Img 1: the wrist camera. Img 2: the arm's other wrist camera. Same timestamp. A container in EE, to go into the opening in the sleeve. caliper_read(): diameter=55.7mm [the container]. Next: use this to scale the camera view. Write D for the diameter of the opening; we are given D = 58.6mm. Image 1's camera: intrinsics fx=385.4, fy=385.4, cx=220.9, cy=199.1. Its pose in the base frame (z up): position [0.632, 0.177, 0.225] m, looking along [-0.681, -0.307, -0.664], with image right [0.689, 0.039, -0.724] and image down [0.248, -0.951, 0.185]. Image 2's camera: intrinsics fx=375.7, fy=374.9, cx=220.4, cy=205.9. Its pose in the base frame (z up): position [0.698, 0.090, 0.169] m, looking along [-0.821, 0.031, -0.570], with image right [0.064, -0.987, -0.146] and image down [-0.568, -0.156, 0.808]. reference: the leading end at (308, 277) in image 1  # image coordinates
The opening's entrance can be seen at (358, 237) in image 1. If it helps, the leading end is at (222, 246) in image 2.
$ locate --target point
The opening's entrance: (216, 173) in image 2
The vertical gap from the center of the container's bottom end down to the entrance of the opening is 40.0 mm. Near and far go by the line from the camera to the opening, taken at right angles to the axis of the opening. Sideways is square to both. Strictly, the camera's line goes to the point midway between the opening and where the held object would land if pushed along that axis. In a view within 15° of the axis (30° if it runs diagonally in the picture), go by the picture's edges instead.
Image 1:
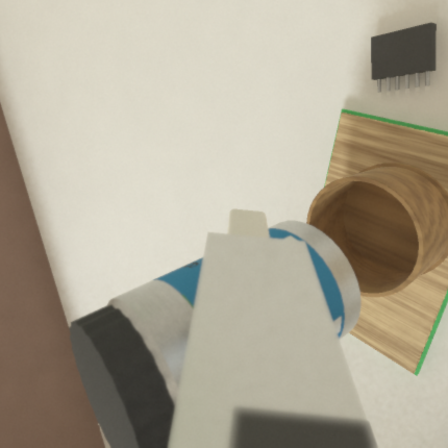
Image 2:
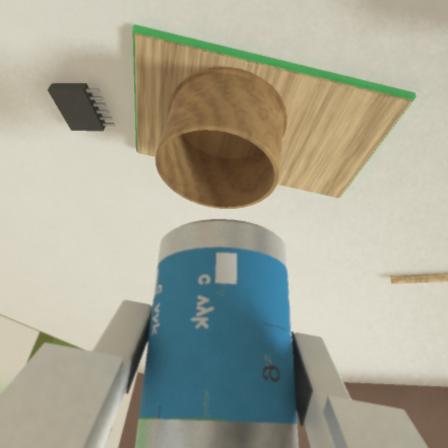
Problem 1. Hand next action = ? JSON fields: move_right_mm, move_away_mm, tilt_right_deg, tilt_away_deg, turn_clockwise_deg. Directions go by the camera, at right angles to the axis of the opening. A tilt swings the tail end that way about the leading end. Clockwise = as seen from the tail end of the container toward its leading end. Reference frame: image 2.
{"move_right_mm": -9.3, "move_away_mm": -1.3, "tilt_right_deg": -7, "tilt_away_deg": -4, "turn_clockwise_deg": 0}
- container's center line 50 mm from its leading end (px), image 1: (222, 329)
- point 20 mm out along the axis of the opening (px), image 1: (337, 248)
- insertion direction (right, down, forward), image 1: [0.72, -0.18, 0.66]
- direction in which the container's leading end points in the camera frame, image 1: [0.78, -0.28, 0.57]
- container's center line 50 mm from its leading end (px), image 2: (219, 366)
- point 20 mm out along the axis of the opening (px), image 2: (209, 204)
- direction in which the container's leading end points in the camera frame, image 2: [0.03, -0.86, 0.50]
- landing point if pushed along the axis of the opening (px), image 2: (234, 178)
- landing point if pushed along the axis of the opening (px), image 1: (352, 253)
